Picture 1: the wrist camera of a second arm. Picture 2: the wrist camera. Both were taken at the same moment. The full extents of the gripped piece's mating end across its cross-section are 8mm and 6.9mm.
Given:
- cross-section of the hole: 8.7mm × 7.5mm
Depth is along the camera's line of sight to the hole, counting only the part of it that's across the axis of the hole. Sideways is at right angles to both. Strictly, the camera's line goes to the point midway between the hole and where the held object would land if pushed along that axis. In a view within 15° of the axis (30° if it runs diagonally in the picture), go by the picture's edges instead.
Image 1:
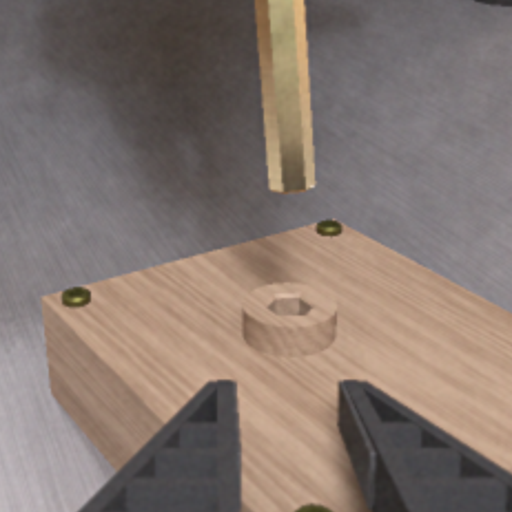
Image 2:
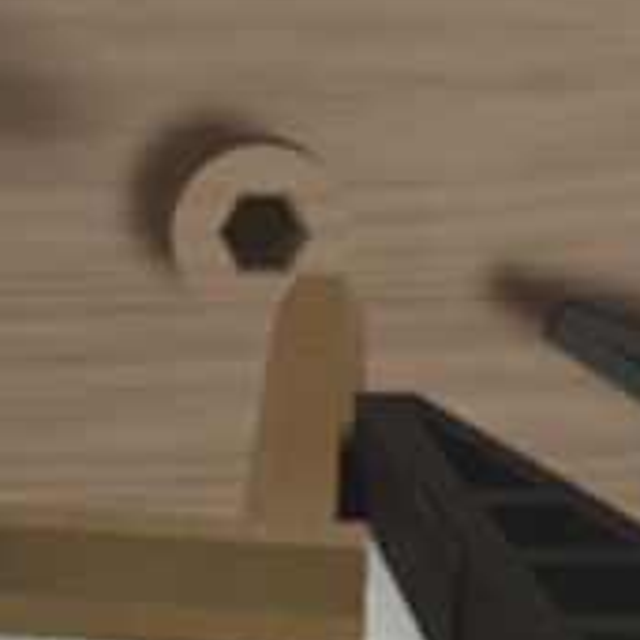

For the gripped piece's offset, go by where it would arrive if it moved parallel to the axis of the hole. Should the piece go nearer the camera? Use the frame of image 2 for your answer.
Yes

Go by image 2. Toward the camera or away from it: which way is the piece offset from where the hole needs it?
Away

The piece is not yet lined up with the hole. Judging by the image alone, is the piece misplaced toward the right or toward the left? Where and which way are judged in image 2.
Toward the right

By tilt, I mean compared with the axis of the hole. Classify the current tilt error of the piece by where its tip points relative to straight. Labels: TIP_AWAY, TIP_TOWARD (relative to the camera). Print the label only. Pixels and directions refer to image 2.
TIP_AWAY

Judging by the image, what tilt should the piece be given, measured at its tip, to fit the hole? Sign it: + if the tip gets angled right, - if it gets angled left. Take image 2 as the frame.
-8°
